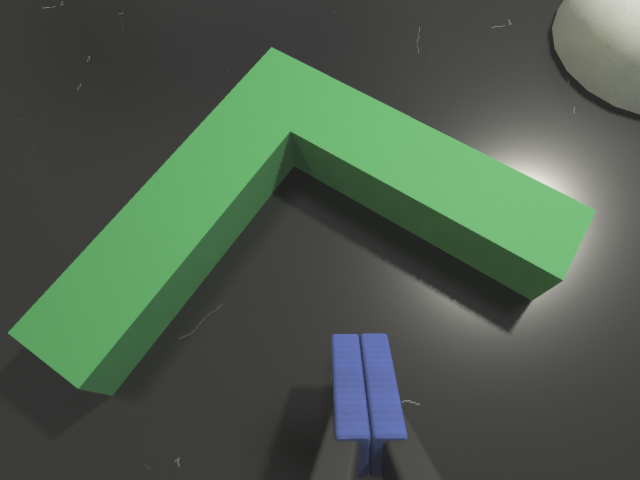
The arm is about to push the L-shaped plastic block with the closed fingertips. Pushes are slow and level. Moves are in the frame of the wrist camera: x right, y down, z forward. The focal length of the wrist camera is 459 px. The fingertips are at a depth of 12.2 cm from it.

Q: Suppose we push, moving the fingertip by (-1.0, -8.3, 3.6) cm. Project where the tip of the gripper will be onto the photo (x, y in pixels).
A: (321, 83)

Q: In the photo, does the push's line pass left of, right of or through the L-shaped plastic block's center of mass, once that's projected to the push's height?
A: Right of it

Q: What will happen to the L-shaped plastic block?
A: It slides, and turns counterclockwise by about 25° (seen from above).
